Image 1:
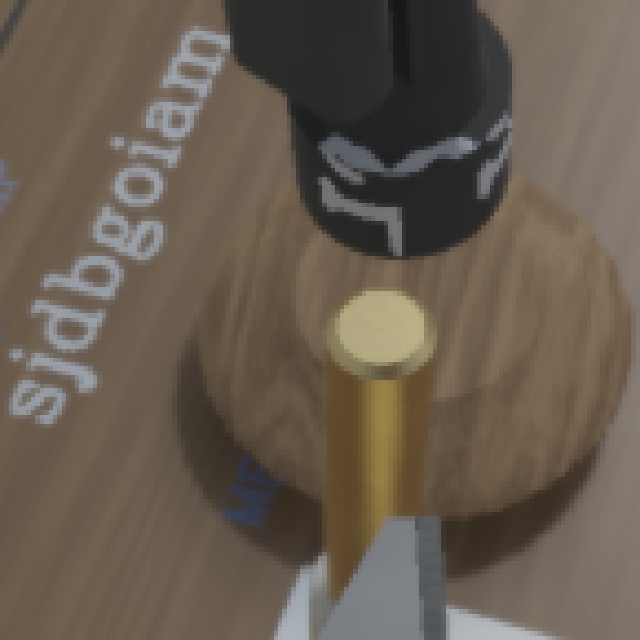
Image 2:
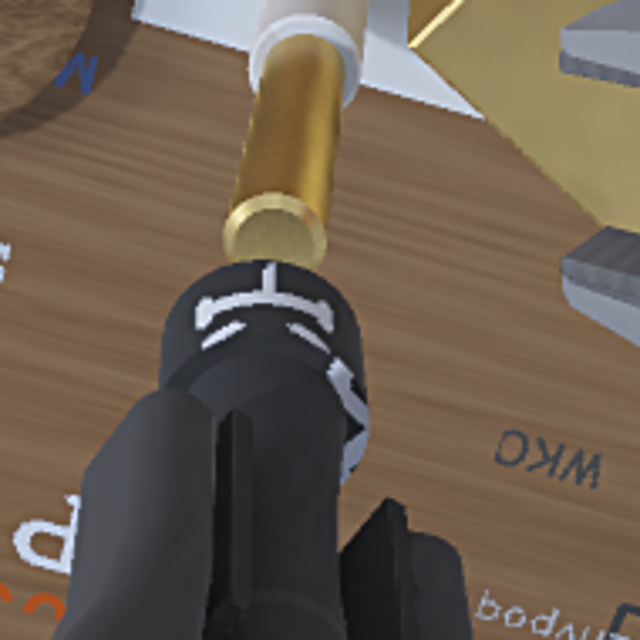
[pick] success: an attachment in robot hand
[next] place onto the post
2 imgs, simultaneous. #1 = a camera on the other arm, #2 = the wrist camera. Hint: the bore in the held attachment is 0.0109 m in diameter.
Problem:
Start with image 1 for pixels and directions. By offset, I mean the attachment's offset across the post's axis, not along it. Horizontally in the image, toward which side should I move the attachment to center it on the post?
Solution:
The left.

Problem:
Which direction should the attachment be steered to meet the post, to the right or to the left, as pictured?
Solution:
It should be steered to the left.

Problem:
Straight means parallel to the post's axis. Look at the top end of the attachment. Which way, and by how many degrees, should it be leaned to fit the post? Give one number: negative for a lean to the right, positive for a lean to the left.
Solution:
-3°

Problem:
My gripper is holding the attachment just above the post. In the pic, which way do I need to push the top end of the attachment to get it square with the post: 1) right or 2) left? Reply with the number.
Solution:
1

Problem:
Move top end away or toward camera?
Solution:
away

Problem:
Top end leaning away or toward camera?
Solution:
toward
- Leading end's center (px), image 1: (402, 169)
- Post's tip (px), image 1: (381, 326)
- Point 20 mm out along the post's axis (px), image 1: (386, 192)
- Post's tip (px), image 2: (273, 246)
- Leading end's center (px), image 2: (261, 347)
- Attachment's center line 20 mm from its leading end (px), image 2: (262, 475)
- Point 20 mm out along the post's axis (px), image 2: (257, 338)
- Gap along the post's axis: 24.1 mm
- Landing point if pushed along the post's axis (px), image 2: (280, 234)
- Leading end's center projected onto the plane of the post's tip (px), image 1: (394, 333)
